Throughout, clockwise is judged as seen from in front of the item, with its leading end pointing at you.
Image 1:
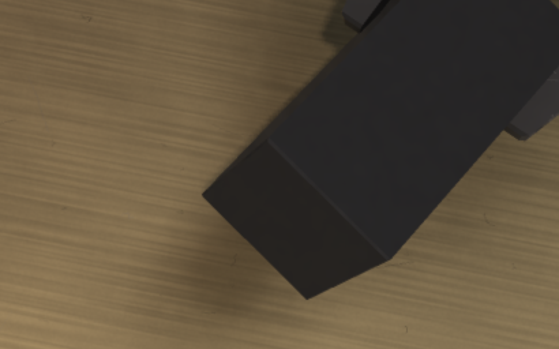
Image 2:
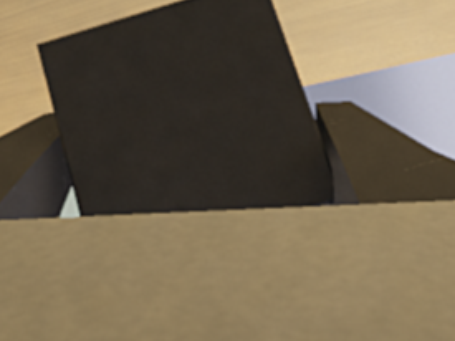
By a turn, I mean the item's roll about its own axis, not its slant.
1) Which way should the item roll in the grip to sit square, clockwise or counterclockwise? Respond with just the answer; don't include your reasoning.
Counterclockwise
